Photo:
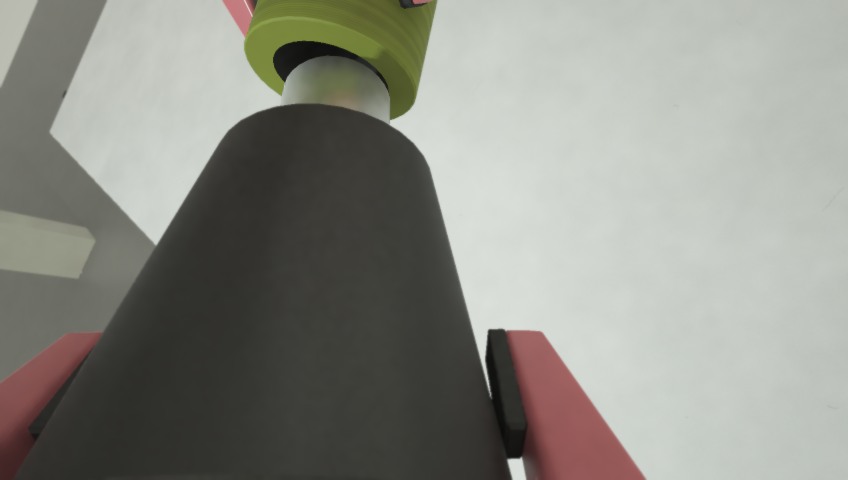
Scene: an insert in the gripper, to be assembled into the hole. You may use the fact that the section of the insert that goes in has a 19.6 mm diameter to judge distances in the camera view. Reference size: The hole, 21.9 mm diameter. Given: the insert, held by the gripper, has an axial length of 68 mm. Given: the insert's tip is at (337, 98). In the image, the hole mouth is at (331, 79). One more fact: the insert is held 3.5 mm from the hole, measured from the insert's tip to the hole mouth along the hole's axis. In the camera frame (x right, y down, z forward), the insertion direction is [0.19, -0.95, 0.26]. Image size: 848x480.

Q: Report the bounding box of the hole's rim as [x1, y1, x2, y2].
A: [273, 40, 388, 110]
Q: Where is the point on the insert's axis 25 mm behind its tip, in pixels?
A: (324, 205)
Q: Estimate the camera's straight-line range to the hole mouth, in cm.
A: 9.9 cm
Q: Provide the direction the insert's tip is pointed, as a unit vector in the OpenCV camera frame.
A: [-0.01, -0.83, 0.55]
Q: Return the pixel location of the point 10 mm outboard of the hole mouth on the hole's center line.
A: (318, 126)
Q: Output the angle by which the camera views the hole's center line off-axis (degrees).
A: 60.3
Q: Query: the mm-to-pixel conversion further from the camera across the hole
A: 2.7
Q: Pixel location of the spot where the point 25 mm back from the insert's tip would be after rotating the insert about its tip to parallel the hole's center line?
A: (304, 224)
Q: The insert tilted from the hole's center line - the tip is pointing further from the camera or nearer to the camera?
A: further
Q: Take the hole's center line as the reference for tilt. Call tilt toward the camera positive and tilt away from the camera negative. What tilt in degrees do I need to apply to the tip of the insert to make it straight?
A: +21.0°
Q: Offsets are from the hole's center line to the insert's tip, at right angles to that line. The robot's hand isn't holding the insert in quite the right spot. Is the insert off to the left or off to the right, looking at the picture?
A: It's off to the right.
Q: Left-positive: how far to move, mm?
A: 2.0 mm
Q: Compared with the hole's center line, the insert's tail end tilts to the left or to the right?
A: right
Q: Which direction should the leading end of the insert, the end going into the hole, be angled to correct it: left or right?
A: right
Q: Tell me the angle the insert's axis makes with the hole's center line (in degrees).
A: 21.6
